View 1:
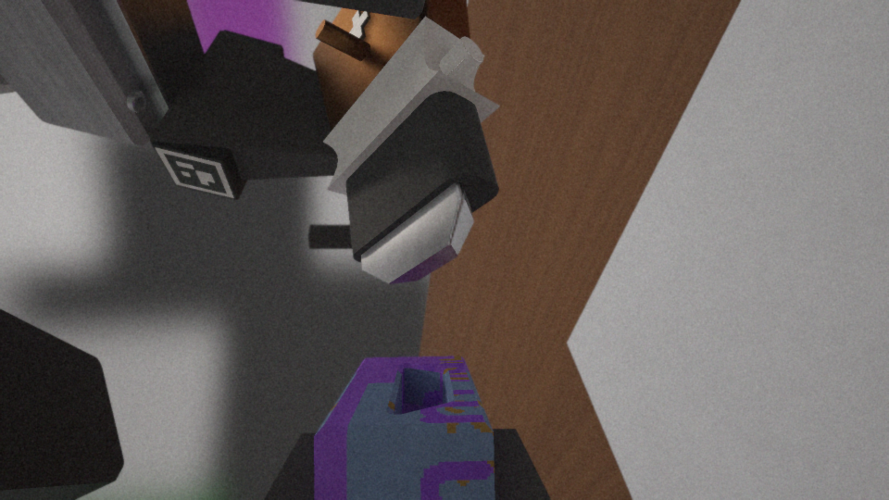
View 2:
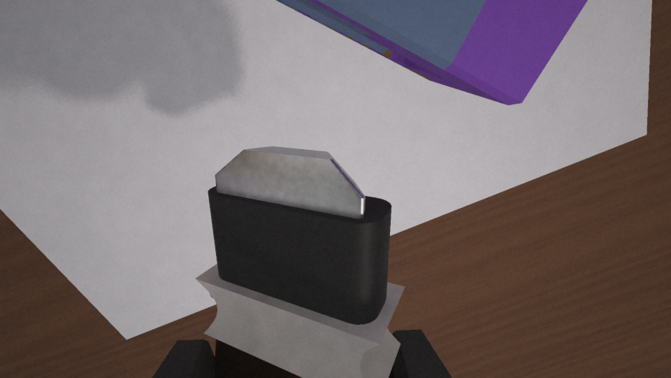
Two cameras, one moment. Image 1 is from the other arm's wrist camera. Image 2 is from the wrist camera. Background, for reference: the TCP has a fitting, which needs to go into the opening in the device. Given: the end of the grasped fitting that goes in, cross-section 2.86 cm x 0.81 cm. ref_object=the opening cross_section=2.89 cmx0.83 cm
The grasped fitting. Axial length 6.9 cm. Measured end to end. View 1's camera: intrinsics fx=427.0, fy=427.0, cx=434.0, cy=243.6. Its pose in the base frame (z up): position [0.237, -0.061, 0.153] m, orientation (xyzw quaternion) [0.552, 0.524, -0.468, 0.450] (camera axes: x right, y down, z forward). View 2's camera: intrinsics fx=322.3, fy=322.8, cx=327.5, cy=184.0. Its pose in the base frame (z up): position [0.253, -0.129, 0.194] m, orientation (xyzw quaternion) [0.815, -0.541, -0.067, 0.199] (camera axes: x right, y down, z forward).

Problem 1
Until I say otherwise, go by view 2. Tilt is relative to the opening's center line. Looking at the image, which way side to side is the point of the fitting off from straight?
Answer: Left

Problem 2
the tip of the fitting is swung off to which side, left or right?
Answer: left

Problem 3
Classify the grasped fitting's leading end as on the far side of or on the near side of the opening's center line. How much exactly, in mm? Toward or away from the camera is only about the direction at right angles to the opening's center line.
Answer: 1 mm to the far side

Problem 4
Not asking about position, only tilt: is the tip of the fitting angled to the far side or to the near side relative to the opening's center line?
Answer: Far side

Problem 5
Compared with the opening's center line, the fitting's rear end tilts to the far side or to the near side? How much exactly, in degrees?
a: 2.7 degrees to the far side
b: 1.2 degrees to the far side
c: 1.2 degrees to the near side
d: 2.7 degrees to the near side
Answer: d

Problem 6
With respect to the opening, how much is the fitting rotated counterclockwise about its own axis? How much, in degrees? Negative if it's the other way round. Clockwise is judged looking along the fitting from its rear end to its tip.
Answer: 41.6

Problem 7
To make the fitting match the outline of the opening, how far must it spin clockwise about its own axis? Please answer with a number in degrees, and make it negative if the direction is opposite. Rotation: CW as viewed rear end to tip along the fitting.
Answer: 41.6

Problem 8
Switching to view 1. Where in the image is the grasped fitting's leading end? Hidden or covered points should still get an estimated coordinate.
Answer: x=426, y=267

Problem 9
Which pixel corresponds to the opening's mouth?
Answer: x=422, y=383

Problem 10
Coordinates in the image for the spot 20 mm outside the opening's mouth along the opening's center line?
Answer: x=421, y=267

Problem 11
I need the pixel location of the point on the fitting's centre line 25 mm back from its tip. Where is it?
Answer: x=406, y=153

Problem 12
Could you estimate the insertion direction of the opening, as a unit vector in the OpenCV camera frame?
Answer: [0.01, 1.00, -0.05]

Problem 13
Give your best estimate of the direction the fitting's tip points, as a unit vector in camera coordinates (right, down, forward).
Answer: [0.17, 0.89, -0.43]

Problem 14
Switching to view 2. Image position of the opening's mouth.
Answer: x=347, y=31

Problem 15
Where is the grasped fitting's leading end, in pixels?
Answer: x=291, y=151

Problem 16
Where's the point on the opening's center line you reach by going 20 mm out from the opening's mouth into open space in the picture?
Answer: x=295, y=154

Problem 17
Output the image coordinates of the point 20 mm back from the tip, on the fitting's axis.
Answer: x=296, y=257

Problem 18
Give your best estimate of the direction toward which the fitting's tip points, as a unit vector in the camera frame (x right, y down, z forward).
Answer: [-0.01, -0.95, -0.31]

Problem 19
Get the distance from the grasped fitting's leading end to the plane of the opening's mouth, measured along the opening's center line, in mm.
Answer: 20

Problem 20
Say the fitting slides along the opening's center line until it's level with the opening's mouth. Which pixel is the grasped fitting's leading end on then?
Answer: x=342, y=29

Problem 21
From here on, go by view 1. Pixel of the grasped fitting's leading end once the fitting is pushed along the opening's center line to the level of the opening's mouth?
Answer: x=428, y=383
